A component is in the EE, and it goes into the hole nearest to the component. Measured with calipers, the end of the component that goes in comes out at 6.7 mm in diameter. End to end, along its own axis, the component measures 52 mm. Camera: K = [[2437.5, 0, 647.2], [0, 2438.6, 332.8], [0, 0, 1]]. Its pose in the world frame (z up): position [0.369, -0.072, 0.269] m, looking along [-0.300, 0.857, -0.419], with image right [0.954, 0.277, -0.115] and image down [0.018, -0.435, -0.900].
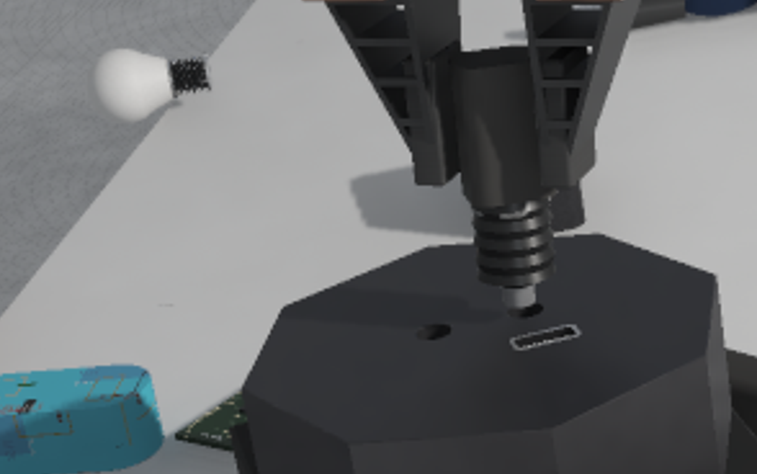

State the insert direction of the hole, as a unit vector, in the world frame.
[0.00, 0.00, -1.00]
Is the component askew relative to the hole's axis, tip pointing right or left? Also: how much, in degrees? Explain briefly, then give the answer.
Tip at (519, 302)
50 mm back along its center line: (497, 64)
If it were straight, that would be at (484, 71)
The difference has a component of 14.5 px right
At about 5.09 px/mm, that's 14.5 / 5.09 = 2.8 mm
Its tail end leans asin(2.8 / 50) = 3° that way, so its tip points left
So: left, 3°
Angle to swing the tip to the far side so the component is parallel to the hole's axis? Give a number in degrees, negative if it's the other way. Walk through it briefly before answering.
Tip at (519, 302)
50 mm back along its center line: (497, 64)
If it were straight, that would be at (484, 71)
The difference has a component of 5.8 px to the far side
At about 1.6 px/mm, that's 5.8 / 1.6 = 3.6 mm
Its tail end leans asin(3.6 / 50) = 4° that way, so its tip points to the near side
So: 4
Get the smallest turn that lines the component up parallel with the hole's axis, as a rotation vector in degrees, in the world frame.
[5, -1, 0]
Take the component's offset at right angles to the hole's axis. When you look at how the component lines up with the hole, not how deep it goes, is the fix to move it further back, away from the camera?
Yes
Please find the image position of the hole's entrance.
(525, 310)
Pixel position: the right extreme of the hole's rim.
(543, 307)
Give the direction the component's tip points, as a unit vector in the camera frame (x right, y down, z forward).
[0.07, 0.93, 0.35]
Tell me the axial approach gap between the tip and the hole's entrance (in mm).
3.8 mm
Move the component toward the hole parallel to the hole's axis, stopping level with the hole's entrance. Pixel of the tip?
(521, 319)
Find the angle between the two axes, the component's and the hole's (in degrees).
5°
